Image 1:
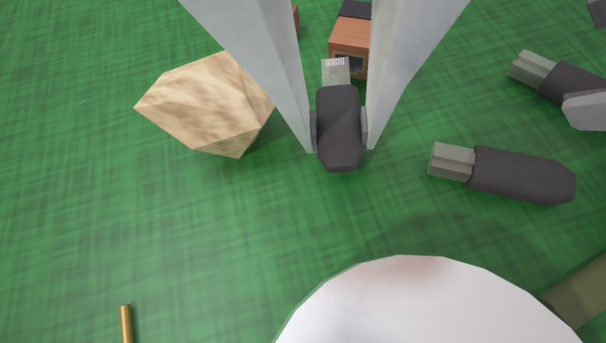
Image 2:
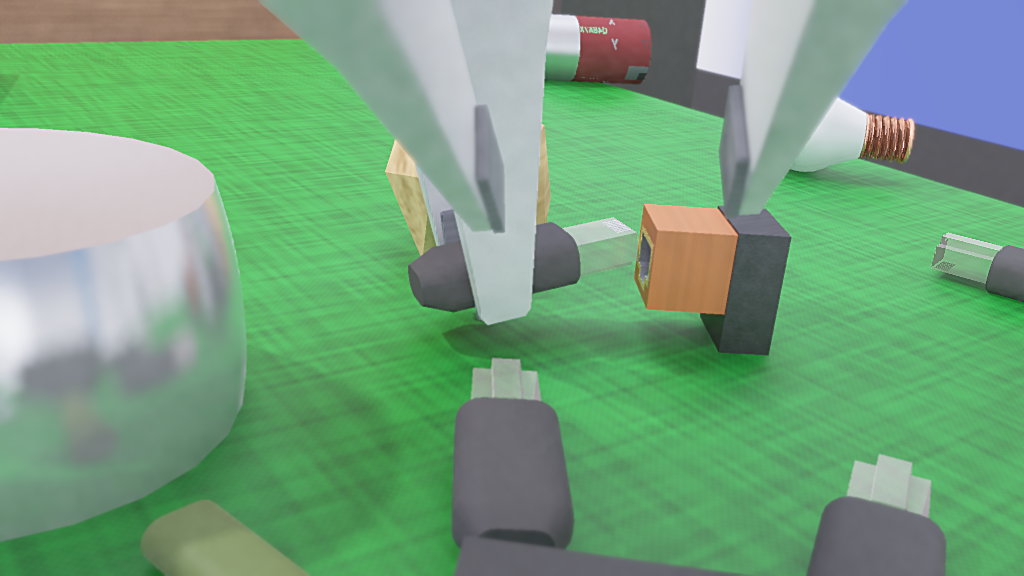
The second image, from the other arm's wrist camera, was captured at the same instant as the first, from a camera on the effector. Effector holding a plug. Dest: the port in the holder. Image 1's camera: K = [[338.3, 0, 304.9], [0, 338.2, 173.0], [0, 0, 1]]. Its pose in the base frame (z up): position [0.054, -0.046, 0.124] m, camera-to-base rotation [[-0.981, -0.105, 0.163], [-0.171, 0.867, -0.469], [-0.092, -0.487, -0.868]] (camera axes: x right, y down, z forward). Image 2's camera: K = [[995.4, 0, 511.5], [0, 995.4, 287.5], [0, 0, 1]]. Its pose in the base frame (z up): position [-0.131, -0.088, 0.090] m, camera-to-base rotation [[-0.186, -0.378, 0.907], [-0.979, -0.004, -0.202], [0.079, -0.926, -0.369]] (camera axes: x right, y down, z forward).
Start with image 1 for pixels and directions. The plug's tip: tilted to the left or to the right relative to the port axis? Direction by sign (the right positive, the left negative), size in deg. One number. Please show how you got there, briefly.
Tip at (334, 62)
30 mm back along its center line: (338, 124)
If it were straight, that would be at (313, 115)
The difference has a component of 26.7 px to the right
At about 2.52 px/mm, that's 26.7 / 2.52 = 10.6 mm
Its tail end leans asin(10.6 / 30) = 21° that way, so its tip points to the left
So: -21
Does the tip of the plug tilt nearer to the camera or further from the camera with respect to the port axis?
nearer
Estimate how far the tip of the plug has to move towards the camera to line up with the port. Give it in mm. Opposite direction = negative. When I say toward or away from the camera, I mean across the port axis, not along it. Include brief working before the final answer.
Image 1: tip at (334, 62), port at (348, 62)
Image 2: tip at (626, 238), port at (645, 255)
Let g be the gap along the axis, d the offset away from image 1's camera, and s the offset to the right in image 1
s ≈ -5.6 mm
In image 1 it looks 2.1 mm out along the axis: 0.7 g + 0.71 d + 0.02 s = 2.1
In image 2 it looks 4.4 mm out along the axis: 0.98 g + 0.11 d - 0.15 s = 4.4
Solving: g = 3.7 mm, d = -0.5 mm
So: -0.5
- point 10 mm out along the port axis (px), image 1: (342, 78)
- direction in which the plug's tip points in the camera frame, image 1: [-0.02, -0.94, 0.34]
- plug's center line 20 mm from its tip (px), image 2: (544, 256)
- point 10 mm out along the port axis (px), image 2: (600, 252)
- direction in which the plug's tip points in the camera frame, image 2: [0.93, -0.22, 0.29]
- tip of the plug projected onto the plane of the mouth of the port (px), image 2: (642, 239)
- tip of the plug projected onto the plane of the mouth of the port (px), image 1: (337, 56)
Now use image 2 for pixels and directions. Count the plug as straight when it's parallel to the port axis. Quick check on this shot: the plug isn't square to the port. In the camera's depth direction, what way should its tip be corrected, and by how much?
Toward the camera, 15°
